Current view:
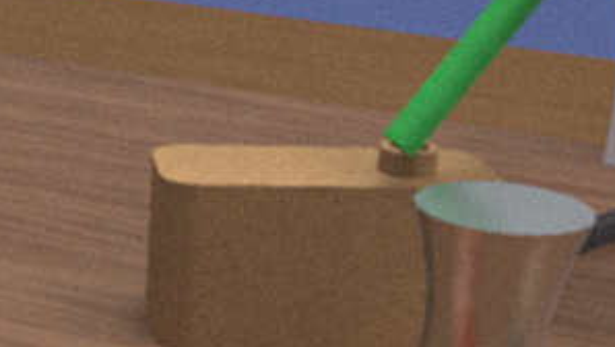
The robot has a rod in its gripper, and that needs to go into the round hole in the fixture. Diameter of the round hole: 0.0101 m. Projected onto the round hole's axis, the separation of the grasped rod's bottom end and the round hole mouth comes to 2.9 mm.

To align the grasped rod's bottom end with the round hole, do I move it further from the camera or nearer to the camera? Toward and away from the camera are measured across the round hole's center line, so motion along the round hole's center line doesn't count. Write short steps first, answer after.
Bottom at (397, 146), round hole at (409, 145)
Gap along the axis ≈ 2.9 mm
Pushed straight in, it lands at (396, 158)
Its miss has a component of 14.2 px nearer to the camera
Scale that way ≈ 1.07 px/mm
Offset = 14.2 / 1.07 = 13.3 mm
Final answer: Further
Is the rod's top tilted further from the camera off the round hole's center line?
Yes
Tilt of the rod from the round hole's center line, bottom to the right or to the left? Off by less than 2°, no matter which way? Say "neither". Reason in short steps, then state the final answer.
Bottom at (397, 146)
30 mm back along its center line: (483, 42)
If it were straight, that would be at (414, 14)
The difference has a component of 73.2 px to the right
At about 4.45 px/mm, that's 73.2 / 4.45 = 16.4 mm
Its top leans asin(16.4 / 30) = 33° that way, so its bottom points to the left
Final answer: Left
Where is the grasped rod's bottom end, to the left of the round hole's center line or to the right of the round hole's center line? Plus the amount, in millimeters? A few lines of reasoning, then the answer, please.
Bottom at (397, 146), round hole at (409, 145)
Gap along the axis ≈ 2.9 mm
Pushed straight in, it lands at (396, 158)
Its miss has a component of 11.3 px to the left
Scale that way ≈ 4.23 px/mm
Offset = 11.3 / 4.23 = 2.7 mm
Final answer: 2.7 mm left
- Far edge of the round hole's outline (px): (410, 140)
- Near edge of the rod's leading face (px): (401, 146)
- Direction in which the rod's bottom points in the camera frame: [-0.63, 0.76, 0.18]
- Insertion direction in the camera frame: [-0.04, 0.88, 0.46]
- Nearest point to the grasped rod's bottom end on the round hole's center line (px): (410, 133)
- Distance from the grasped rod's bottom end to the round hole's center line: 13.5 mm
